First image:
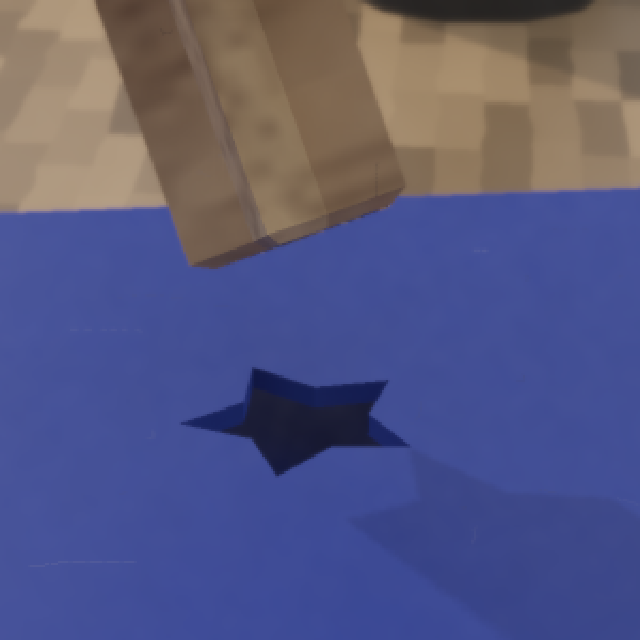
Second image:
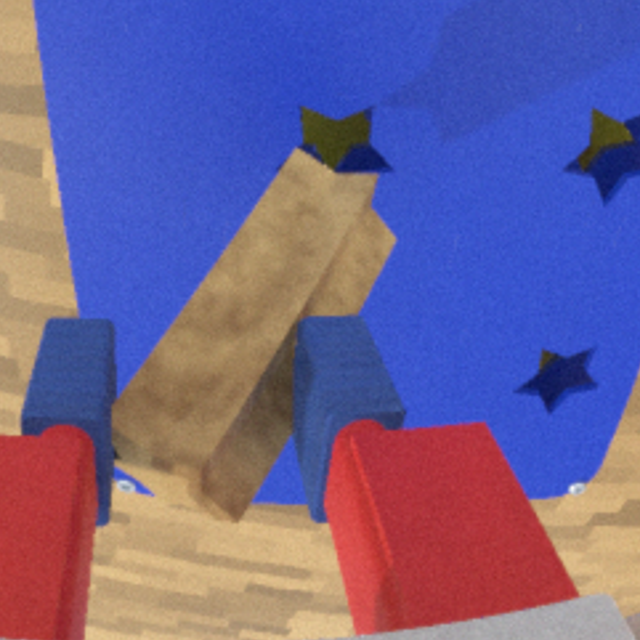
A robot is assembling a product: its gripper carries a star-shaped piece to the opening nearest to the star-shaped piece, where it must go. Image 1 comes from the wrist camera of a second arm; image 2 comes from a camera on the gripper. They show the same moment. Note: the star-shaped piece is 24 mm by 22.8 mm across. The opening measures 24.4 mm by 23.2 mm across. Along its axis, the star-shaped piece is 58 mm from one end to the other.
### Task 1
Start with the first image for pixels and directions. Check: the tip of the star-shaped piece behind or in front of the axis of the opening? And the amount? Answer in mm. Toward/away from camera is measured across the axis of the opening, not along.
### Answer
Behind, 0.8 mm

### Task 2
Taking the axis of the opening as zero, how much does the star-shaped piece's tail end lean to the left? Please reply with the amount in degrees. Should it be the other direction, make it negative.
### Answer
+20.1

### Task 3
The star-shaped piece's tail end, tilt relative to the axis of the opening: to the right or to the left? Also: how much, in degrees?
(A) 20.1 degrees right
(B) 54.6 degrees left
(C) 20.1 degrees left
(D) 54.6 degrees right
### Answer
C

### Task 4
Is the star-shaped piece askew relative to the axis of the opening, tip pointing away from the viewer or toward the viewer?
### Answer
Toward

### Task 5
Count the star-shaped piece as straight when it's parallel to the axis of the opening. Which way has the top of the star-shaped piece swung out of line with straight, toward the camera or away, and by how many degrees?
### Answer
Away from the camera, 24.2°
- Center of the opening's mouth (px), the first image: (302, 417)
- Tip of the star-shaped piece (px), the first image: (311, 234)
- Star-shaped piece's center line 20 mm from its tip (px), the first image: (243, 41)
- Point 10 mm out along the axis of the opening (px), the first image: (302, 330)
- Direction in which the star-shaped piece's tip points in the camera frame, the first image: [0.34, 0.93, 0.13]
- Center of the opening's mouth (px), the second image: (336, 153)
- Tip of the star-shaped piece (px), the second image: (337, 197)
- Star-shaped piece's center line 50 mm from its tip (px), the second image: (188, 433)
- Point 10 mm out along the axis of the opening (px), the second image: (338, 175)
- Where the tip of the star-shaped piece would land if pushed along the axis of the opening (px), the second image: (333, 148)
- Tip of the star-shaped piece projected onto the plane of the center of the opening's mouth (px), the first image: (310, 413)
